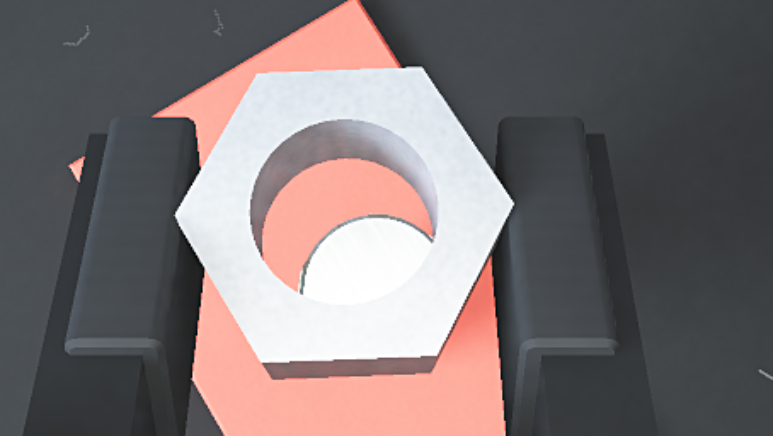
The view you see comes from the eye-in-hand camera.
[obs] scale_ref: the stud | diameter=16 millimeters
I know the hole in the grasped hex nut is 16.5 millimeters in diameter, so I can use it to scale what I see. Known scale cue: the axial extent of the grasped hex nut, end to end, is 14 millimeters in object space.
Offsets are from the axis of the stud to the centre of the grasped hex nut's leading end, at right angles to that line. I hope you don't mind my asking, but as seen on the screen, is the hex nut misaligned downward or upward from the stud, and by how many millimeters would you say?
Upward, 4 mm
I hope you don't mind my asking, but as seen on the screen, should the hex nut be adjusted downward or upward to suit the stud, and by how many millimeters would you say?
Downward, 4 mm
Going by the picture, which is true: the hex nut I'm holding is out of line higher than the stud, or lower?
higher
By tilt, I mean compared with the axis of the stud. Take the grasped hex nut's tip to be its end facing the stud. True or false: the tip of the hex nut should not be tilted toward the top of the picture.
False
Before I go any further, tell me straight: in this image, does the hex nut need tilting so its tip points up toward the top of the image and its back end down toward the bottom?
Yes
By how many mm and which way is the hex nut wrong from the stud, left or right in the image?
3 mm left
